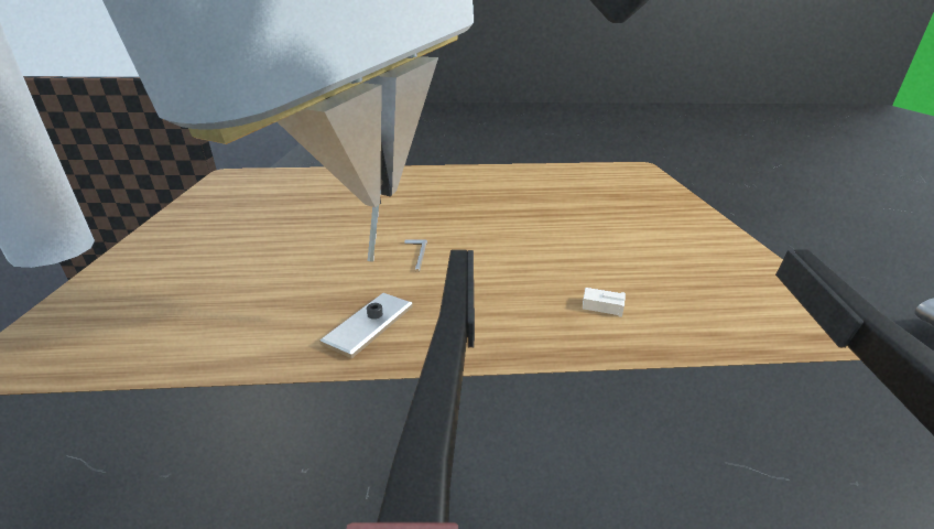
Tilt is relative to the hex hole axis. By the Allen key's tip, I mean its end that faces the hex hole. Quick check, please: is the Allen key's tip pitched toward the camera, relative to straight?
Yes
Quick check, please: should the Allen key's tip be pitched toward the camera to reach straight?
No
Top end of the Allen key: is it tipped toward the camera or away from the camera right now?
away
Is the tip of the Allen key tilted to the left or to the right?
The tip is tilted to the left.
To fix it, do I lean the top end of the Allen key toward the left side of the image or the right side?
Left side
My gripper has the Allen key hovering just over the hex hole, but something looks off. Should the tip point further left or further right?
Further right.
